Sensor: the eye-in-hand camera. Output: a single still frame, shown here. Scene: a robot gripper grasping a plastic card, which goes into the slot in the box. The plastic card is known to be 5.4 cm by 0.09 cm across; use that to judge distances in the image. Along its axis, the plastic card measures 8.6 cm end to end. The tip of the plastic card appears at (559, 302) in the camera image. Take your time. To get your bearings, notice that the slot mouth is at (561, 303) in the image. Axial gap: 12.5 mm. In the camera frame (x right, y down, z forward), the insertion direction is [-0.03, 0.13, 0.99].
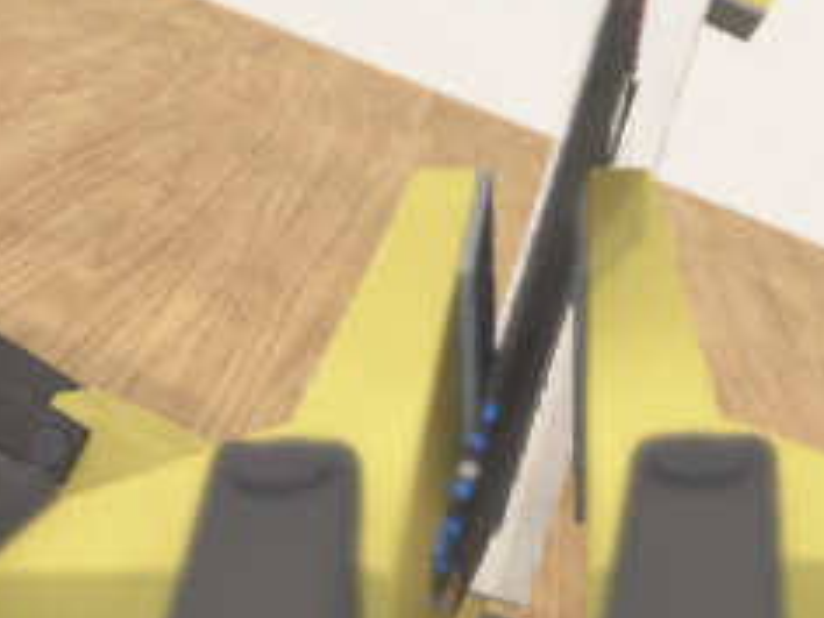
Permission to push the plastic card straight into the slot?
Yes. It's lined up and straight, so push it straight in.
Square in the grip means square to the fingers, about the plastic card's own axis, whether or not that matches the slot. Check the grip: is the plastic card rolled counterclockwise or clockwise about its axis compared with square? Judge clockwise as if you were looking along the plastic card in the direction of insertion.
clockwise
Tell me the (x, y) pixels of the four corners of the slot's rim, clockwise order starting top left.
(621, 81), (637, 86), (499, 534), (483, 529)
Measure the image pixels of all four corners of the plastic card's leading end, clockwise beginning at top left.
(624, 78), (632, 81), (492, 535), (484, 533)
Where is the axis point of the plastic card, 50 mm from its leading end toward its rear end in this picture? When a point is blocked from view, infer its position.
(546, 293)
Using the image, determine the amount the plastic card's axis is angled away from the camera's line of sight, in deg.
1°
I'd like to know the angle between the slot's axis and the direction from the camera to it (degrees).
1°
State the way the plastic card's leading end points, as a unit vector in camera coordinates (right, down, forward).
[-0.03, 0.13, 0.99]
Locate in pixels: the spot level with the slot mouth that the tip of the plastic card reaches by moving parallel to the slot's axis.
(561, 304)
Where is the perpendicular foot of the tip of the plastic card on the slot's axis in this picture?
(559, 302)
